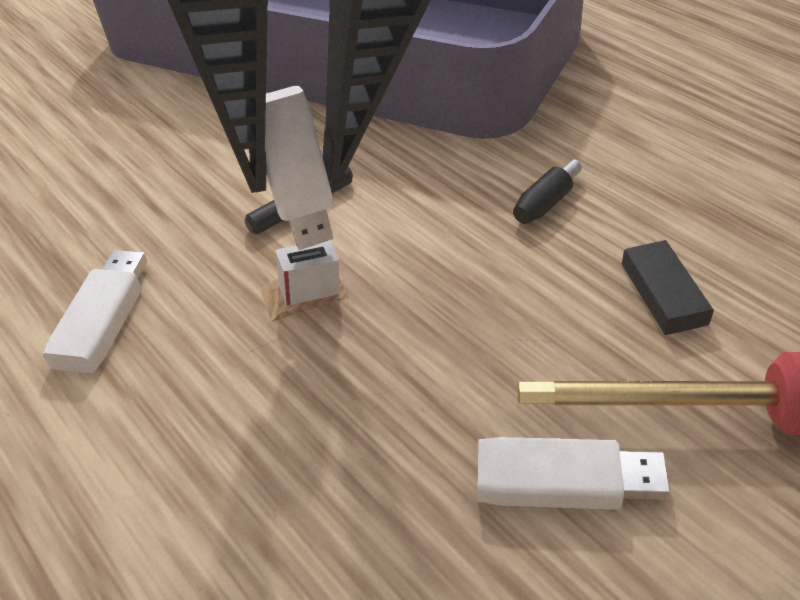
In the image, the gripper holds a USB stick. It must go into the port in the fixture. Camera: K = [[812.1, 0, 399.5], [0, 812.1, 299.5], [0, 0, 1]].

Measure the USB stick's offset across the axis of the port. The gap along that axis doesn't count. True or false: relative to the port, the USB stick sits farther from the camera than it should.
True

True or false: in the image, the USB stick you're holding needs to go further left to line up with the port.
True

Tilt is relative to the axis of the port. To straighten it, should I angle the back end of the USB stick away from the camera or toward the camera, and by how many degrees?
Toward the camera, 13.8 degrees

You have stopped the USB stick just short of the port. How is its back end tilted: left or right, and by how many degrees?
Left, 11.4°
